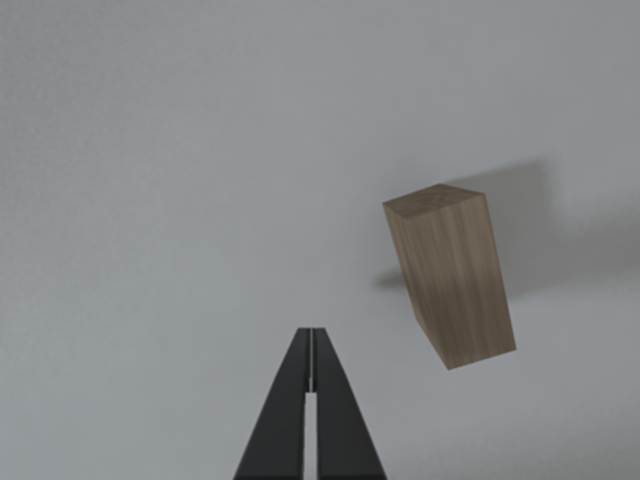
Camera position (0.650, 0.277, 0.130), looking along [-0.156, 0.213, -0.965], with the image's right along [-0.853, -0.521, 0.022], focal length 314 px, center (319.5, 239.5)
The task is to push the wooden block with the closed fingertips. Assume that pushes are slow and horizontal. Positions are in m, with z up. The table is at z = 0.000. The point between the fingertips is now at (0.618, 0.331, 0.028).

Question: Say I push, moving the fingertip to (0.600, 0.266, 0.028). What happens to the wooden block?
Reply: It slides, and turns clockwise by about 40° (seen from above).

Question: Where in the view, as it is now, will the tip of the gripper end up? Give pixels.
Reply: (458, 207)

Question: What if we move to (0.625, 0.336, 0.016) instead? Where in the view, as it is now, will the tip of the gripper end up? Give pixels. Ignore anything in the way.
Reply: (290, 317)

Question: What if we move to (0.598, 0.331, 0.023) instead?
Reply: (355, 348)

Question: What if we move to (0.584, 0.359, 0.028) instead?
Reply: (347, 423)

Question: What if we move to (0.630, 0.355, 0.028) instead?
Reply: (252, 366)
